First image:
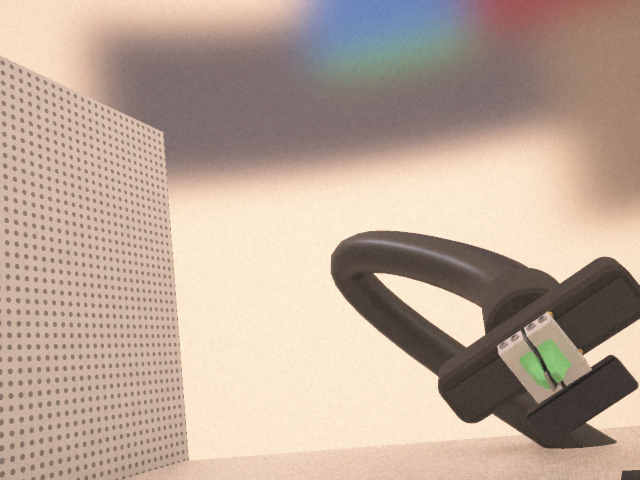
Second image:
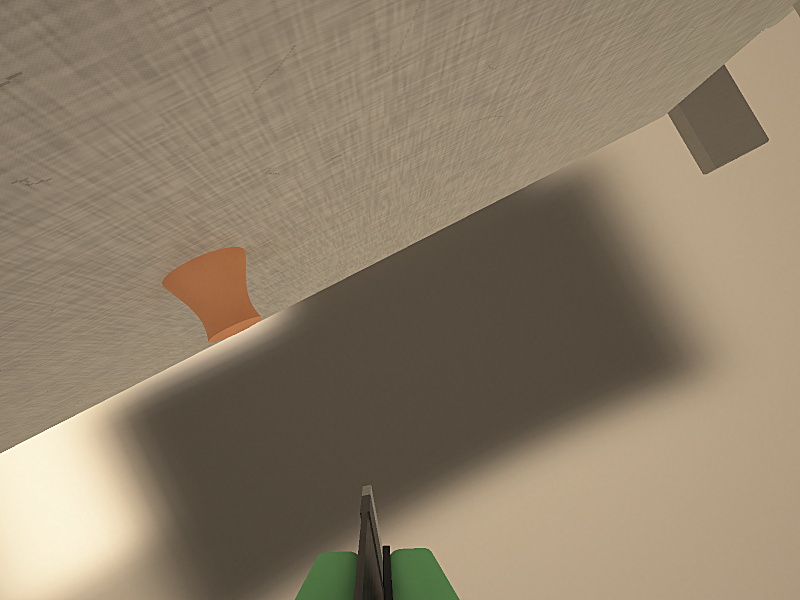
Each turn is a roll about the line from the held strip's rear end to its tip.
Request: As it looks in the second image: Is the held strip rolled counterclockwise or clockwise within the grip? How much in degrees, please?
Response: Counterclockwise, 10°

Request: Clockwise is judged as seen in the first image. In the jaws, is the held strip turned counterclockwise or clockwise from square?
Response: Clockwise
